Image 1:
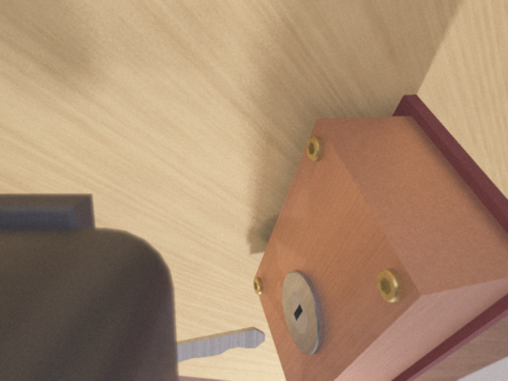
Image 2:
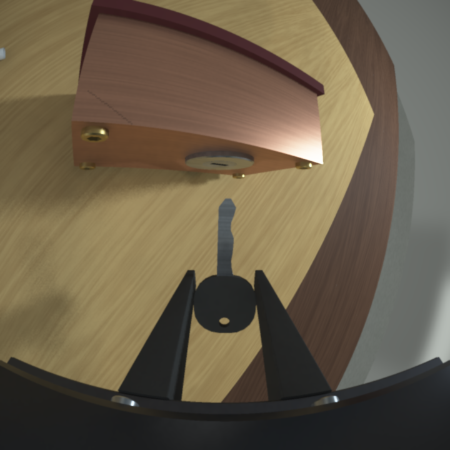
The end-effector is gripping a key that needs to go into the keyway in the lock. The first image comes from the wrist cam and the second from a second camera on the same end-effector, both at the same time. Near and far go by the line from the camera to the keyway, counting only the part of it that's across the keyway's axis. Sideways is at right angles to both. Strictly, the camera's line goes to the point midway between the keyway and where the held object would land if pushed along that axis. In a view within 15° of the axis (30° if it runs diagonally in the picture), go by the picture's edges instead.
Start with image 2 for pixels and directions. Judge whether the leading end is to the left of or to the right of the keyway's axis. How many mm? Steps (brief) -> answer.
Leading end at (228, 198), keyway at (219, 164)
Gap along the axis ≈ 12.5 mm
Pushed straight in, it lands at (228, 162)
Its miss has a component of 8.6 px to the right
Scale that way ≈ 2.87 px/mm
Offset = 8.6 / 2.87 = 3.0 mm
Answer: Right, 3.0 mm
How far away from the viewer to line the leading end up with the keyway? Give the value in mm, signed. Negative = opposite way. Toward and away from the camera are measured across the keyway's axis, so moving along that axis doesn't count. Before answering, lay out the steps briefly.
Image 2: leading end at (228, 198), keyway at (219, 164)
Image 1: leading end at (264, 336), keyway at (298, 312)
Let g be the gap along the axis, d the offset away from image 2's camera, and s the offset to the right in image 2
s ≈ 3.0 mm
In image 2 it looks 11.6 mm out along the axis: 0.98 g + 0.19 d = 11.6
In image 1 it looks 4.5 mm across the axis (down is positive): -0.55 d + 0.83 s = 4.5
Solving: g = 12.5 mm, d = -3.7 mm
Answer: 3.7
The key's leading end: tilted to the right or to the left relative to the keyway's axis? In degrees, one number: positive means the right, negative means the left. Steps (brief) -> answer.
Leading end at (228, 198)
30 mm back along its center line: (225, 285)
If it were straight, that would be at (228, 284)
The difference has a component of 2.5 px to the left
At about 2.85 px/mm, that's 2.5 / 2.85 = 0.9 mm
Its tail end leans asin(0.9 / 30) = 2° that way, so its leading end points to the right
Answer: 2
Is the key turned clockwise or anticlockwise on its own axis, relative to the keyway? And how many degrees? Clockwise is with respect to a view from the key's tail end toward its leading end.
Anticlockwise, 35 deg
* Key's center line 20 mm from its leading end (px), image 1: (195, 350)
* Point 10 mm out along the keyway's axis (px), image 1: (267, 318)
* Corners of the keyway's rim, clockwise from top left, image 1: (300, 303), (302, 310), (296, 321), (293, 313)
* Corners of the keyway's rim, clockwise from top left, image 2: (209, 163), (213, 162), (229, 164), (225, 165)
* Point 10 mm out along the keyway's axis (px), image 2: (219, 192)
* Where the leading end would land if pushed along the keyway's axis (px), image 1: (303, 327)
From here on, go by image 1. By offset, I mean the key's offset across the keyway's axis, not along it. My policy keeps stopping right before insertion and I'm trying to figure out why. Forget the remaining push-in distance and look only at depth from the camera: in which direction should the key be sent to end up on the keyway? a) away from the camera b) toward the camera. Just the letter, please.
a
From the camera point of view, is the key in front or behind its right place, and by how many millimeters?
In front, 1.2 mm
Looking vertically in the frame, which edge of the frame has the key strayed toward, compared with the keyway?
The bottom edge
